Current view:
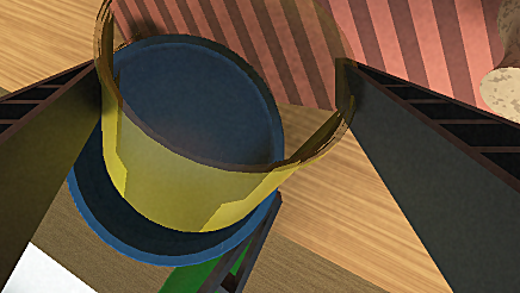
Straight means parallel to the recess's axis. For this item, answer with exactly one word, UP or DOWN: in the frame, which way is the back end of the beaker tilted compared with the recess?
UP
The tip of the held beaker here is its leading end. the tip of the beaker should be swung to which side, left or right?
right
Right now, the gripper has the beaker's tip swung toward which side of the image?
Left
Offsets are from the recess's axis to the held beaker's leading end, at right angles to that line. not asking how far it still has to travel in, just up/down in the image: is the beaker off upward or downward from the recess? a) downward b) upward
b
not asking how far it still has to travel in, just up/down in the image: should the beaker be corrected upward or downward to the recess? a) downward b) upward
a
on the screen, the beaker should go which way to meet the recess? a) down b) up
a
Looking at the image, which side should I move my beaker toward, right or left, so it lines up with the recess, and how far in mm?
Left, 5.2 mm
